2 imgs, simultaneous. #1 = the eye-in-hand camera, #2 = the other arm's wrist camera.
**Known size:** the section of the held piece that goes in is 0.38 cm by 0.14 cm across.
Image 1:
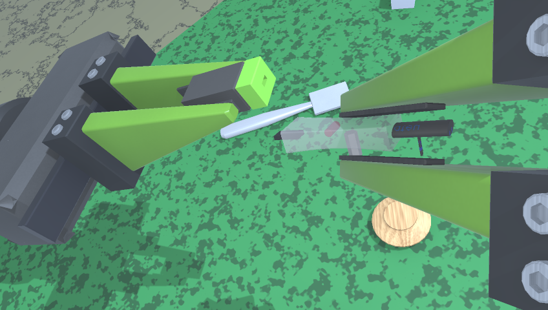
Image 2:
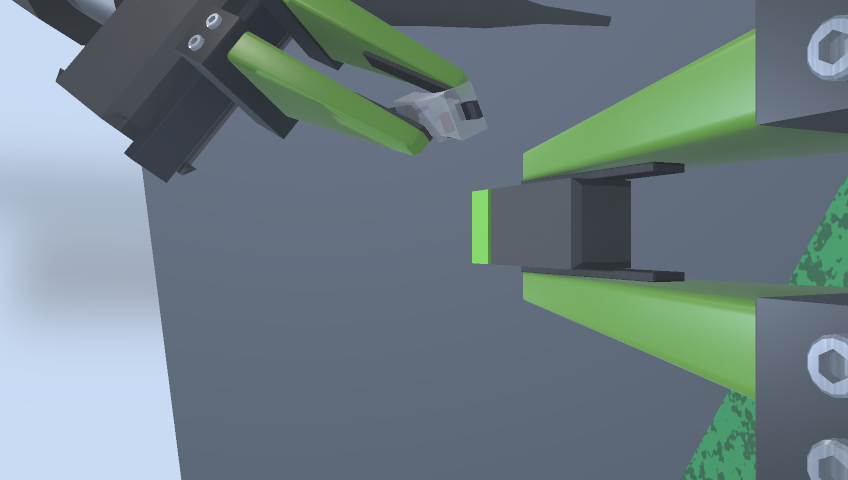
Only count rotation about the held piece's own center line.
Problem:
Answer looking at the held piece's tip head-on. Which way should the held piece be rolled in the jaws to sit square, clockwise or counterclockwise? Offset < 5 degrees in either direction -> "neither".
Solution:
Counterclockwise
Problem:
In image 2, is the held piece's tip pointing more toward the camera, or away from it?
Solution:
Toward
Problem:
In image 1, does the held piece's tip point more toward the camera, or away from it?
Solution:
Away
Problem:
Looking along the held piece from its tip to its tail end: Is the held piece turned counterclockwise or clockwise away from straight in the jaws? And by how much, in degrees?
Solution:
Clockwise, 27 degrees
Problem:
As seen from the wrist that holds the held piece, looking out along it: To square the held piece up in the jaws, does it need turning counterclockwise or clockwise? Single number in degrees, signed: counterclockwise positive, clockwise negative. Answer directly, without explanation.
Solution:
-27
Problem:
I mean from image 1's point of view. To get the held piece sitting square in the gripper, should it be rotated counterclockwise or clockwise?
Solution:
Clockwise
